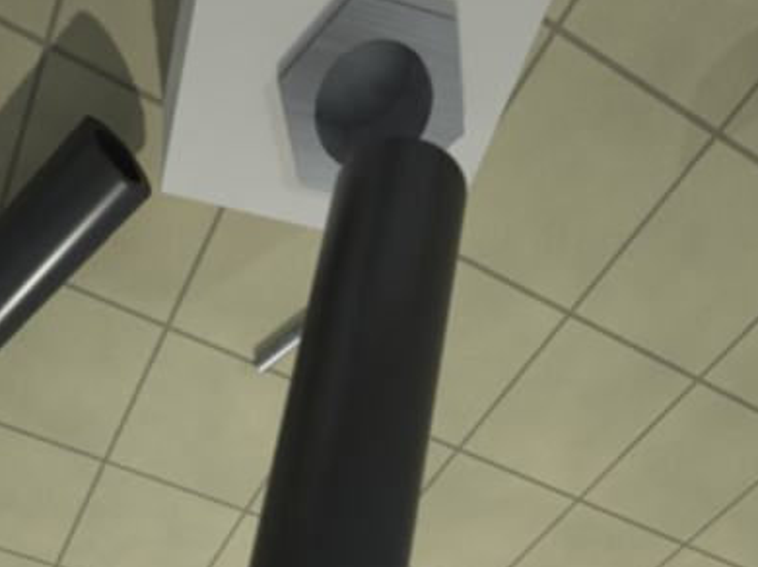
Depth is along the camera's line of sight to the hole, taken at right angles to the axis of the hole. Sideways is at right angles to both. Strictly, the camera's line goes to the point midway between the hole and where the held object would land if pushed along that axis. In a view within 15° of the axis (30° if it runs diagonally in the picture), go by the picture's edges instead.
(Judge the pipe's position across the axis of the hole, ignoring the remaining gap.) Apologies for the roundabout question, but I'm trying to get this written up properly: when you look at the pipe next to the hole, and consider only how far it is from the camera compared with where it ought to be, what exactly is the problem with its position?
It's too far from the camera
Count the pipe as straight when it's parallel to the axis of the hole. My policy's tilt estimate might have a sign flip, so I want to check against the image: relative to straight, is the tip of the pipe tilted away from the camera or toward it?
The tip is tilted toward the camera.
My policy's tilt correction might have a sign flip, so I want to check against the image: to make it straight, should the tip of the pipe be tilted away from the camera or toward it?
The tip should be tilted away from the camera.
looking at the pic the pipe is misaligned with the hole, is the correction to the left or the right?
to the right
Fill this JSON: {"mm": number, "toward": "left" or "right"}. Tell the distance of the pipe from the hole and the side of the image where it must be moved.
{"mm": 1.3, "toward": "right"}
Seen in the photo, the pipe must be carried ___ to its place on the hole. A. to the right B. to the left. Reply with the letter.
A
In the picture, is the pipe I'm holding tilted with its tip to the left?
No
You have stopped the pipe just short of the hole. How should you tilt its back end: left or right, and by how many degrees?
Right, 22°
